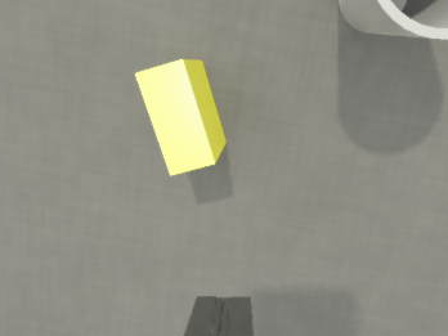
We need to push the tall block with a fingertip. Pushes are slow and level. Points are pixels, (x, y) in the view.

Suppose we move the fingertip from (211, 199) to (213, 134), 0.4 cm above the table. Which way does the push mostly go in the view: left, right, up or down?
up

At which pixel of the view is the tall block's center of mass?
(187, 113)

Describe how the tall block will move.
It slides, and turns counterclockwise by about 10° (seen from above).
